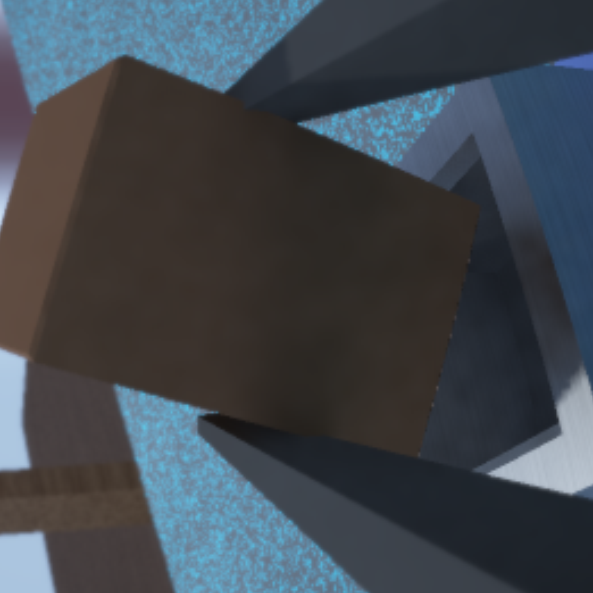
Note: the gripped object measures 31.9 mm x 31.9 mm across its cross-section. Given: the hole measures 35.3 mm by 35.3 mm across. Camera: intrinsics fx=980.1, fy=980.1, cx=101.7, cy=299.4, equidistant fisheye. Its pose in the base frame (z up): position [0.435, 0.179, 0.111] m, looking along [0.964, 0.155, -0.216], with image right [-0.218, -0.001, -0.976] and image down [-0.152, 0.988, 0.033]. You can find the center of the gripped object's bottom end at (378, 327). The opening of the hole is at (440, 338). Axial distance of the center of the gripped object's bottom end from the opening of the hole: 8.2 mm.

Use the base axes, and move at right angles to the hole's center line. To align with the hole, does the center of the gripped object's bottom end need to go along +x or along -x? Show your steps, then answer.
Move toward the bottom of the picture ≈ 1.9 mm, along [-0.21, 0.98, 0.00]
Move to the far side ≈ -2.4 mm, along [0.98, 0.21, 0.00]
x: 1.9 × -0.21 + -2.4 × 0.98 = -2.8 mm
Final answer: -x
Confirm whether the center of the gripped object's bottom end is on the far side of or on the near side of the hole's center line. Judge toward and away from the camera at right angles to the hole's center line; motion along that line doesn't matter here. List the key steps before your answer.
Tip at (378, 327), hole at (440, 338)
Gap along the axis ≈ 8.2 mm
Pushed straight in, it lands at (430, 324)
Its miss has a component of 9.2 px to the far side
Scale that way ≈ 3.87 px/mm
Offset = 9.2 / 3.87 = 2.4 mm
Final answer: far side
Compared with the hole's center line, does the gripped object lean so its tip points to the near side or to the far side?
far side
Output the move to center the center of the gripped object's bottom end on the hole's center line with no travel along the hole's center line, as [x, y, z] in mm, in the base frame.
[-2.7, 1.3, 0.0]
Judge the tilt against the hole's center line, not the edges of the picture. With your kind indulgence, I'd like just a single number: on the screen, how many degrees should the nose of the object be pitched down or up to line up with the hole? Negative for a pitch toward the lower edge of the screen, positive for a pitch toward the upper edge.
+18°
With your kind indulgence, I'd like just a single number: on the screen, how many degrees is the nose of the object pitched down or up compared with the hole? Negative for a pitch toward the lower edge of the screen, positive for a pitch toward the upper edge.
-18°
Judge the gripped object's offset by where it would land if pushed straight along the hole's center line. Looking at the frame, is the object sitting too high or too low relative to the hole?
Too high
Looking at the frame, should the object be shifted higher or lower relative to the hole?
Lower
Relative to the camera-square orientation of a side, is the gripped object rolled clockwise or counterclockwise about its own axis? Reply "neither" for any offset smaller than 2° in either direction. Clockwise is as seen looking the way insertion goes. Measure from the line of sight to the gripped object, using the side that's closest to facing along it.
counterclockwise
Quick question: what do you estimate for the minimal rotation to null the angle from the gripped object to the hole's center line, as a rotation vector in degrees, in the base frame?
[-19, 4, 0]
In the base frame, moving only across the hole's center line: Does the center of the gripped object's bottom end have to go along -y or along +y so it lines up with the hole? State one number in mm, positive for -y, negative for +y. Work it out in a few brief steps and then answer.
Move toward the bottom of the picture ≈ 1.9 mm, along [-0.21, 0.98, 0.00]
Move to the far side ≈ -2.4 mm, along [0.98, 0.21, 0.00]
y: 1.9 × 0.98 + -2.4 × 0.21 = 1.4 mm
Final answer: -1.4
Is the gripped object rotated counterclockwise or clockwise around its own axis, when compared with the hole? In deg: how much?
26° clockwise
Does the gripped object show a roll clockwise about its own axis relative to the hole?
yes
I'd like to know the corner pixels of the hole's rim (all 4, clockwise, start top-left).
(469, 153), (548, 422), (408, 498), (359, 275)
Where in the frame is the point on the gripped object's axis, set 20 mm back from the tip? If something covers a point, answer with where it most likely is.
(250, 283)
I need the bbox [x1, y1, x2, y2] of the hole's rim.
[359, 153, 548, 498]
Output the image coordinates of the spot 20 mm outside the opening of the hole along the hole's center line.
(305, 345)
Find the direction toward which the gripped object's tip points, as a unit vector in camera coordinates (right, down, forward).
[0.91, 0.28, 0.32]
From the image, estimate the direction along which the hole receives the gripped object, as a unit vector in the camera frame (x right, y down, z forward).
[0.98, -0.03, 0.22]
